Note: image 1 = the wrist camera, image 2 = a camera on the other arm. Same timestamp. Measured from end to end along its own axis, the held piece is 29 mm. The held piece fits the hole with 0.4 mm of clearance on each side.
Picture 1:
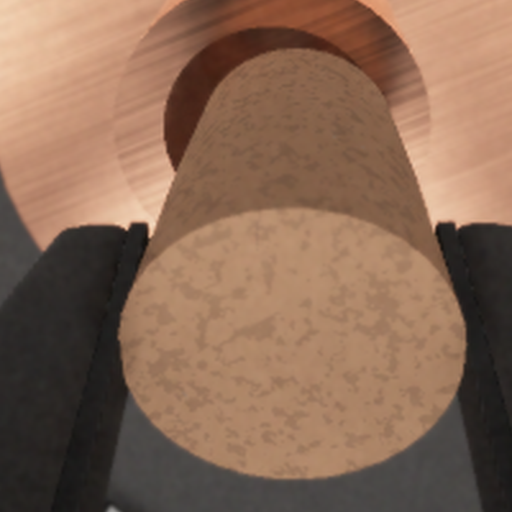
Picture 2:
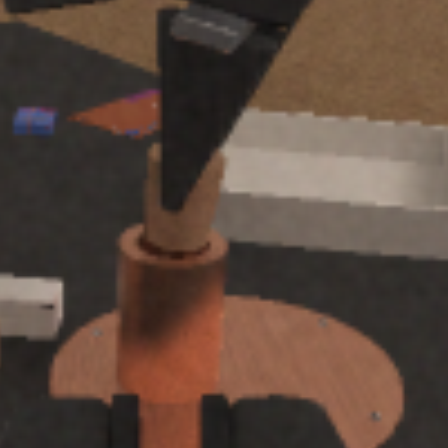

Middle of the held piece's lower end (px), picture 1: [297, 135]
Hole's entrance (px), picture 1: [272, 130]
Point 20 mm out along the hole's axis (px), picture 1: [264, 235]
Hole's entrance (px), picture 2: [173, 242]
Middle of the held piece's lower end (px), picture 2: [175, 236]
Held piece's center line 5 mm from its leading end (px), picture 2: [177, 222]
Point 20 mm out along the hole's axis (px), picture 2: [175, 186]
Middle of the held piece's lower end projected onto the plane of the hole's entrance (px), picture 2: [175, 239]
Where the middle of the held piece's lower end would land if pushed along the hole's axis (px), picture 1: [297, 130]
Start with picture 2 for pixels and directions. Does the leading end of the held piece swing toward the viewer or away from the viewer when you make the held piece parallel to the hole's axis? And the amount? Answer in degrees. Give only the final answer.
Toward, 2.1°
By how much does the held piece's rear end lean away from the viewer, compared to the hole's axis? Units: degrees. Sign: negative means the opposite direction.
-2.1
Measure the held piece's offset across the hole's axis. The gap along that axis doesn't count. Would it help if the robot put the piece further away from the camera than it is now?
No
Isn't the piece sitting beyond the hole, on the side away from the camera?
Yes
